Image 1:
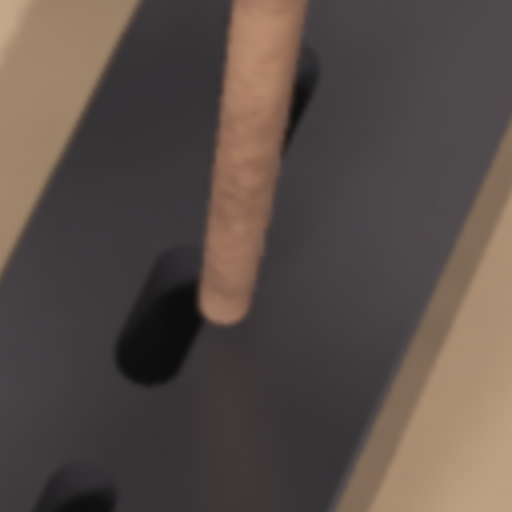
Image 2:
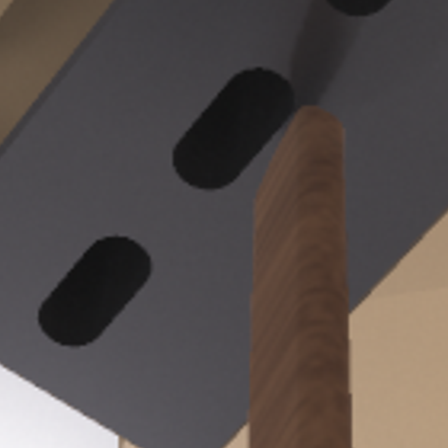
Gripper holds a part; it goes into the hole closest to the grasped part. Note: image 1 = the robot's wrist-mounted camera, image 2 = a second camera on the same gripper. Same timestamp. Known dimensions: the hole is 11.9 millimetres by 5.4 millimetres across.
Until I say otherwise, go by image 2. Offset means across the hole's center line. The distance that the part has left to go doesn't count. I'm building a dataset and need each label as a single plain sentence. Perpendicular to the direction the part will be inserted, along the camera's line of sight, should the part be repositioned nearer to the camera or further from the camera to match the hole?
It should be repositioned further from the camera.

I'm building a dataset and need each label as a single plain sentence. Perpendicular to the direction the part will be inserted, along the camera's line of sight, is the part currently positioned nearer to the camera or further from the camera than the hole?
It is positioned nearer to the camera.

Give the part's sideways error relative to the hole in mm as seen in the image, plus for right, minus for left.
+4.9 mm

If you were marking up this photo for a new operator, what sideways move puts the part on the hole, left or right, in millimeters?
Left, 4.9 mm

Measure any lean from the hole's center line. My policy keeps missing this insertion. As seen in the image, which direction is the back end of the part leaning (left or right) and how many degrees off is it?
Right, 2 degrees

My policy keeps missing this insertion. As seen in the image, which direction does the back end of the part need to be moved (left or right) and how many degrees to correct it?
Left, 2 degrees

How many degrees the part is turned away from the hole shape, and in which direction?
11° counterclockwise
